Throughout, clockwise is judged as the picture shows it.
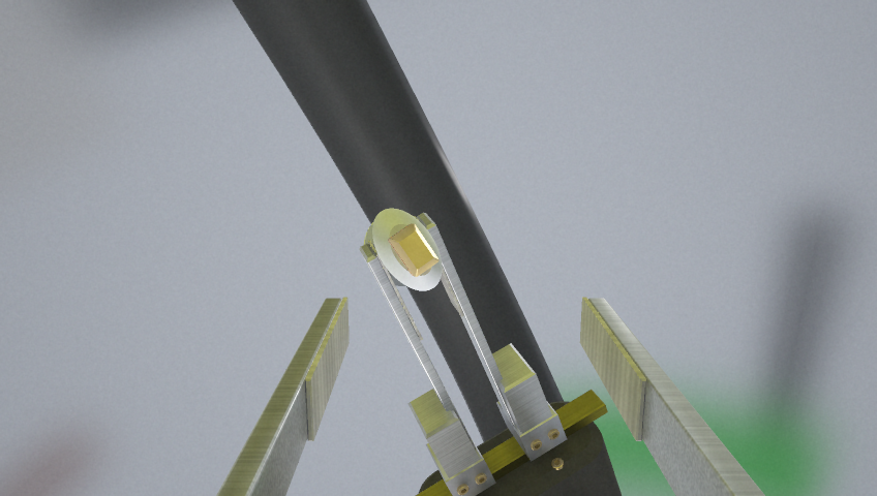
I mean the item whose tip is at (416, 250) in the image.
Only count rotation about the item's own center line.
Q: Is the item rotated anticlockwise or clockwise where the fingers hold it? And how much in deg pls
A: anticlockwise, 6°
